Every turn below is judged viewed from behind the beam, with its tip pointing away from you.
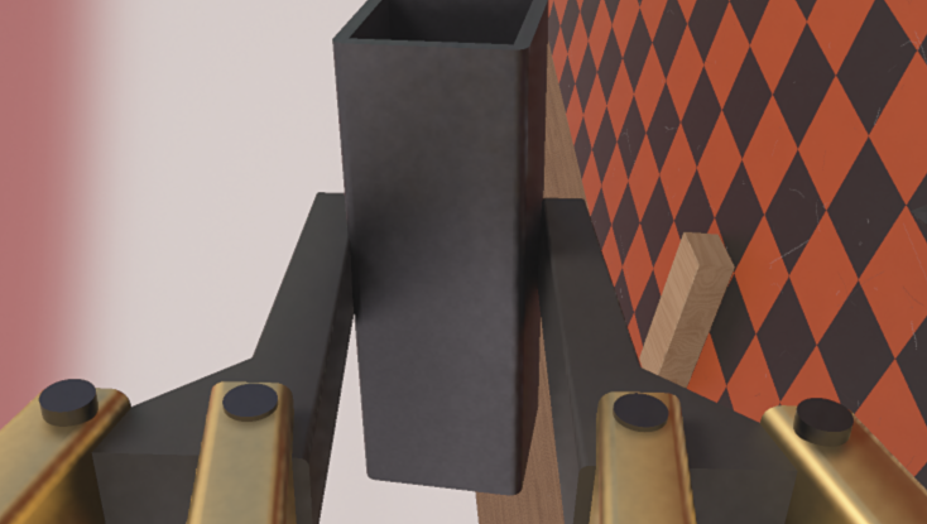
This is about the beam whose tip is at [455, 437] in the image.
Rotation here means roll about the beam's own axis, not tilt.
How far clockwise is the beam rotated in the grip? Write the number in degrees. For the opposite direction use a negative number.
10
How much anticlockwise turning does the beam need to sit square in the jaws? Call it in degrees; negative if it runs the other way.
10
